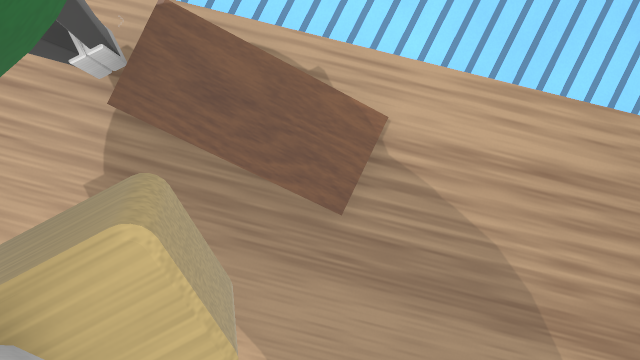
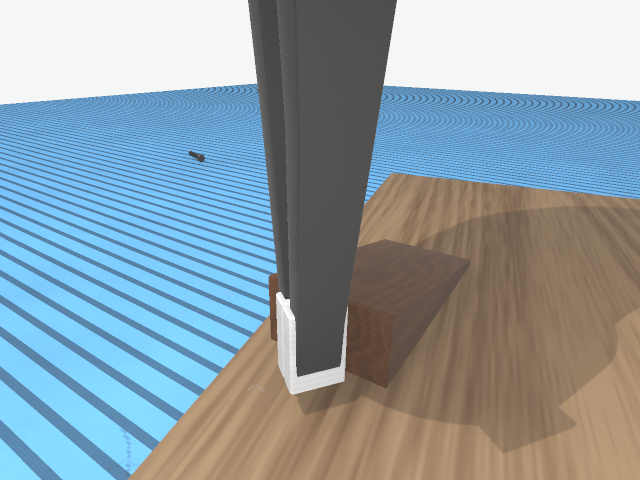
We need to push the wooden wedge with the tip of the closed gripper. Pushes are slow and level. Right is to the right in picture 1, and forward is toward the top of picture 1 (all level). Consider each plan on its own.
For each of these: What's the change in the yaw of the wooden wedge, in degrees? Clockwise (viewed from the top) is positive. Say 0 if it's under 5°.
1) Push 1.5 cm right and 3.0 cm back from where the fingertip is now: -25
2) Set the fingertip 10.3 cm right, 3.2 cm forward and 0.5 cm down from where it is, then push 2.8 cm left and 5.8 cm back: 26
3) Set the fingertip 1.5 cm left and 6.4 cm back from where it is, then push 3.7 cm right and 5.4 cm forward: 23
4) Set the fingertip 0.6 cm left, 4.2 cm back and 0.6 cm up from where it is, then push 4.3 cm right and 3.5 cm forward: 32
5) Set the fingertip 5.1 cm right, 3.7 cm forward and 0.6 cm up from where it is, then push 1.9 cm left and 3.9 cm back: -21
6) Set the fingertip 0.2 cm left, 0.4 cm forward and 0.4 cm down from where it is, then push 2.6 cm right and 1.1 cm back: 0
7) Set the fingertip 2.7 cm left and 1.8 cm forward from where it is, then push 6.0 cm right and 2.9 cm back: 0
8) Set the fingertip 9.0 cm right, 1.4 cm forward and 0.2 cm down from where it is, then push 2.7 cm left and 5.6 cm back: 48
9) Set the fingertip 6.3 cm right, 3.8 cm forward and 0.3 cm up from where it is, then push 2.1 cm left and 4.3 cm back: -16
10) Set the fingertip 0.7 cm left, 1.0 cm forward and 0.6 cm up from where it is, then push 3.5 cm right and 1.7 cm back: 0
